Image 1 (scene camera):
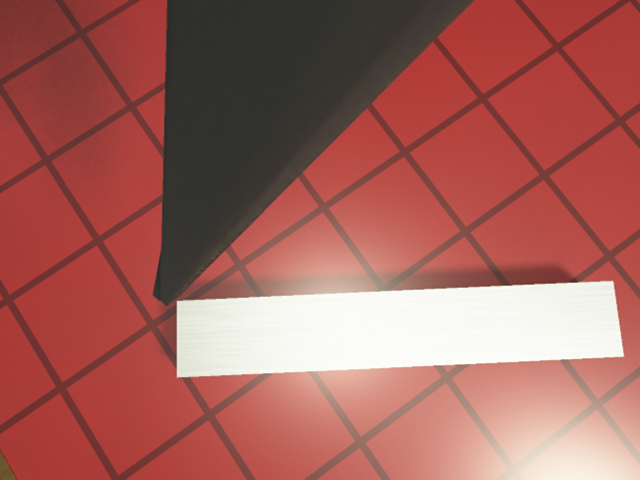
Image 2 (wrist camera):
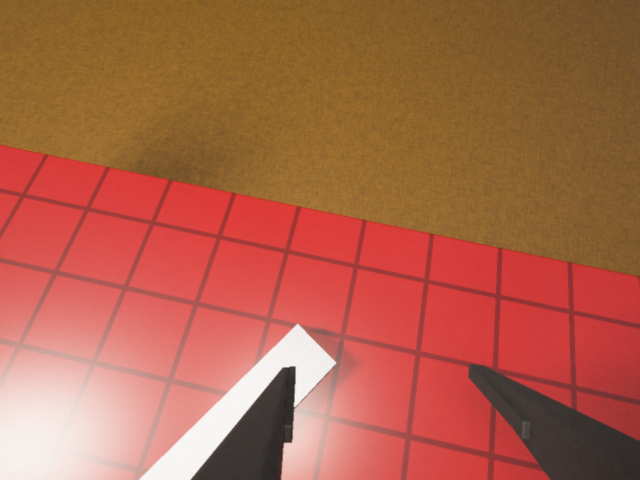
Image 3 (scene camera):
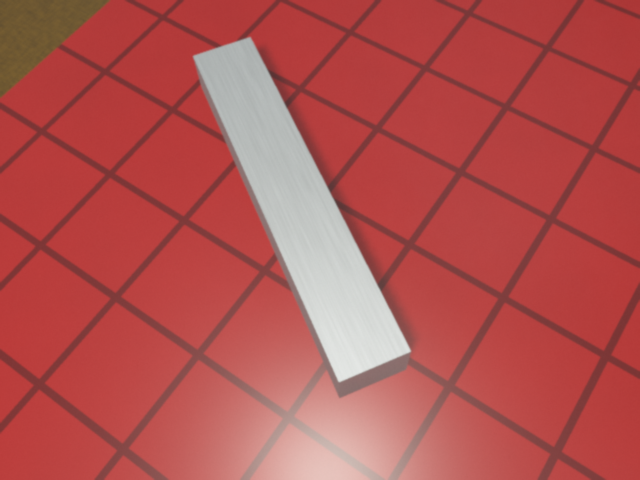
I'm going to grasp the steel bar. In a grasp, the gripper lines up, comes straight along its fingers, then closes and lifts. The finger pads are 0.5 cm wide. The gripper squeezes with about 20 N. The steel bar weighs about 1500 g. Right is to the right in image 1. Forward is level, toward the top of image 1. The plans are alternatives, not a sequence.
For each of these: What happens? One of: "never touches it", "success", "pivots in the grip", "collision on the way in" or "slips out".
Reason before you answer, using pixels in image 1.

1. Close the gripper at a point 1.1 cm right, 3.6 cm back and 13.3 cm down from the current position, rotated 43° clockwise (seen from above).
Open fingertips: (212, 278) and (219, 403)
Their height above the table: 0.9 cm
Way in: clear.
The fingers overlap it by 2.2 cm from their tips.
Width at the pads: 3.4 cm
Once gripped, the pads press on it head-on.
Weight: about 1500 g
Center of mass: (394, 328)
That's more twist than the pads can resist.
Answer: pivots in the grip

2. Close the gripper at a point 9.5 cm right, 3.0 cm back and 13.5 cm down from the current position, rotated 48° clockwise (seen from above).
Open fingertips: (386, 391) and (384, 267)
Their height above the table: 0.7 cm
Way in: clear.
The fingers overlap it by 2.4 cm from their tips.
Width at the pads: 3.5 cm
Once gripped, the pads press on it head-on.
Weight: about 1500 g
Center of mass: (394, 328)
The pads can hold that.
Answer: success

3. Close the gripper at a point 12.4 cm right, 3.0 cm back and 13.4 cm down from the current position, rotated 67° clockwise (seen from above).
Open fingertips: (426, 388) and (461, 270)
Their height above the table: 0.8 cm
Way in: clear.
The fingers overlap it by 2.3 cm from their tips.
Width at the pads: 4.2 cm
Once gripped, the pads press on it about 20° from head-on.
Weight: about 1500 g
Center of mass: (394, 328)
That's more twist than the pads can resist.
Answer: pivots in the grip

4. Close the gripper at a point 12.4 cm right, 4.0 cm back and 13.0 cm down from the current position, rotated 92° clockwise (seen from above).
Open fingertips: (405, 395) and (487, 302)
Their height above the table: 1.2 cm
Way in: a finger hits the steel bar at (516, 316).
Answer: collision on the way in

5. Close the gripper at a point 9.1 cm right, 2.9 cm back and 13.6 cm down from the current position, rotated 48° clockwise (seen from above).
Open fingertips: (379, 389) and (378, 266)
Their height above the table: 0.6 cm
Way in: clear.
The fingers overlap it by 2.5 cm from their tips.
Width at the pads: 3.5 cm
Once gripped, the pads press on it head-on.
Weight: about 1500 g
Center of mass: (394, 328)
The pads can hold that.
Answer: success
